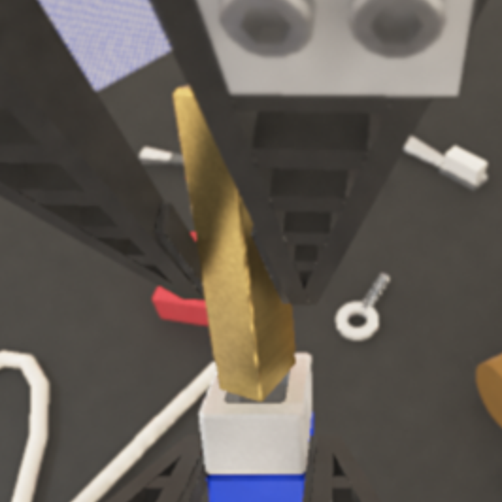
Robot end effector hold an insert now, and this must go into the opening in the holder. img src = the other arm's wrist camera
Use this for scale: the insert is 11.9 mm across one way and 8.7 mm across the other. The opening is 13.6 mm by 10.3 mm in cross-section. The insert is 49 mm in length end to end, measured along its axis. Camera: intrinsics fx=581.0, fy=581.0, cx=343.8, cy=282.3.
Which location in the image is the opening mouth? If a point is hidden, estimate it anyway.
(259, 381)
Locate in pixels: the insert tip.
(259, 378)
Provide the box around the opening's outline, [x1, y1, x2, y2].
[222, 361, 292, 404]
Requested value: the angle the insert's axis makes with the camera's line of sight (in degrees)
54 deg
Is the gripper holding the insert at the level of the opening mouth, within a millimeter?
yes
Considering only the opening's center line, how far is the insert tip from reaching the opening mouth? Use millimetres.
0.7 mm
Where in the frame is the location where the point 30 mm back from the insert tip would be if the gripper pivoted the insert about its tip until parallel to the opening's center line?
(248, 210)
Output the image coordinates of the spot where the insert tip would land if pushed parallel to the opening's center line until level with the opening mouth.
(259, 381)
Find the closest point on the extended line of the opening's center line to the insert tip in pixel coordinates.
(259, 378)
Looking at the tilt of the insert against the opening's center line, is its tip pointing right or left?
right
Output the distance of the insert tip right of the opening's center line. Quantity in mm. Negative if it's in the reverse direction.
0.0
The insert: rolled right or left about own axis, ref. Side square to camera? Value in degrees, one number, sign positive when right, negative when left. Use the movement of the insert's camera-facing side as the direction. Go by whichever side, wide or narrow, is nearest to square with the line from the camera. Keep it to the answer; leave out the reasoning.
-36
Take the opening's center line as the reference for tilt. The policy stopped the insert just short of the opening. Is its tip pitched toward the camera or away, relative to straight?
Its tip is pitched away from the camera.
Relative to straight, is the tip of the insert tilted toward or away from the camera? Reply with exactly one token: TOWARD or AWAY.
AWAY
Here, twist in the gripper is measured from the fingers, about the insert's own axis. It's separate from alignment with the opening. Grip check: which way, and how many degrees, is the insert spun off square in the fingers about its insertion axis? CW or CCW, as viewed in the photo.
CW 19°
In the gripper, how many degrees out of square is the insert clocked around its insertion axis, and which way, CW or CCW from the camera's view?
19° CW
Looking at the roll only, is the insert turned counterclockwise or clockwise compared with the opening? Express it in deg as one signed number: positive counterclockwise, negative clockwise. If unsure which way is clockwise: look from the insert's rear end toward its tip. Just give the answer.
-25
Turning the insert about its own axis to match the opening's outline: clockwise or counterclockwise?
counterclockwise
